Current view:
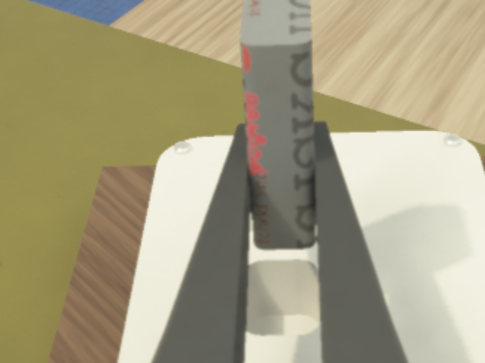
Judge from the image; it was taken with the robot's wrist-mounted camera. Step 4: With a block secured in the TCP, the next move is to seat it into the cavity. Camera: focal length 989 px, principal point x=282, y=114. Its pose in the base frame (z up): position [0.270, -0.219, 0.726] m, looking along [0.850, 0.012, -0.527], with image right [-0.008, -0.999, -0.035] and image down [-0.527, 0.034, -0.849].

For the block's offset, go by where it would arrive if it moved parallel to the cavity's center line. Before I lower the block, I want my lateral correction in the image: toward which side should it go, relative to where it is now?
The left.
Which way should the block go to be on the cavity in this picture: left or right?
left
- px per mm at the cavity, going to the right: 5.2
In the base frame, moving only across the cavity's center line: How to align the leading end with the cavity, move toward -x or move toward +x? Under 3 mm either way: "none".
none
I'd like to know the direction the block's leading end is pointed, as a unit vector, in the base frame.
[0.00, 0.00, -1.00]
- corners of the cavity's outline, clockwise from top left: x=244, y=260, x=317, y=258, x=320, y=334, x=239, y=336
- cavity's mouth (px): x=280, y=295
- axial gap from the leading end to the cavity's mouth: 19 mm
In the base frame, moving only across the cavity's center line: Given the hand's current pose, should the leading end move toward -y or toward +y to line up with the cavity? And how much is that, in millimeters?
+y, 1 mm
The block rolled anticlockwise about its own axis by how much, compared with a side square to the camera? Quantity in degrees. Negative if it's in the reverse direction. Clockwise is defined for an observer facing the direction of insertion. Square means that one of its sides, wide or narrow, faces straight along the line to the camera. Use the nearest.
-2
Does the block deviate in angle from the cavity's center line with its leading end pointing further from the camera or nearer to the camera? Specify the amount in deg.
0°
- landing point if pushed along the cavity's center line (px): x=288, y=295
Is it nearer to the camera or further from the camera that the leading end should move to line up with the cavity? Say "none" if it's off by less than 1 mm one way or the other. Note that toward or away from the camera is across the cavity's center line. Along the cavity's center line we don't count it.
none
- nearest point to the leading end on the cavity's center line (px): x=276, y=219
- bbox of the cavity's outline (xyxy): [239, 258, 320, 336]
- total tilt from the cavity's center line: 0°
